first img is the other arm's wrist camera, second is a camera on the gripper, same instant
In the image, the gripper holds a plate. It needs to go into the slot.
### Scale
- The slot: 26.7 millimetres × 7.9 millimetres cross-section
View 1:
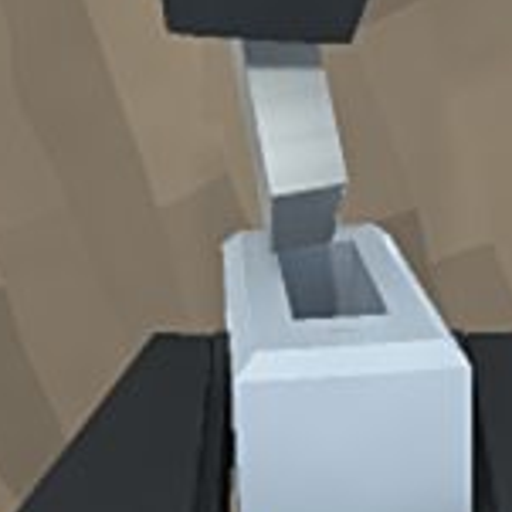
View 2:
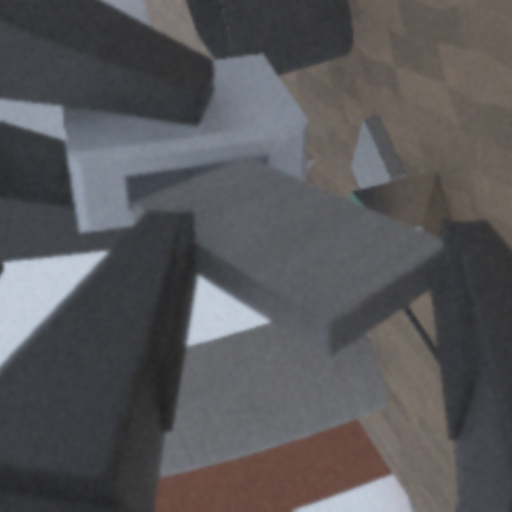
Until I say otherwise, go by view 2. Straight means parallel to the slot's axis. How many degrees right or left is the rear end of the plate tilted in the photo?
26° right.
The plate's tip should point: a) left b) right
b
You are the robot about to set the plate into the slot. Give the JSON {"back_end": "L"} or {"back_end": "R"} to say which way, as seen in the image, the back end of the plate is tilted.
{"back_end": "R"}
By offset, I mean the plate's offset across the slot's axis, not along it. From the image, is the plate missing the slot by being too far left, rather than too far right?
Yes
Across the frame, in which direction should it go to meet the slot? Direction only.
right
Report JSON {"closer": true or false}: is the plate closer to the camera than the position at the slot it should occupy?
{"closer": true}
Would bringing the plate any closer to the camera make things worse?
Yes
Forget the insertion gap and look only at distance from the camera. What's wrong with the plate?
Too close to the camera.
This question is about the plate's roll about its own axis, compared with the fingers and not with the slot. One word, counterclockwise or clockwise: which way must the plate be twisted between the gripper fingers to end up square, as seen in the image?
clockwise
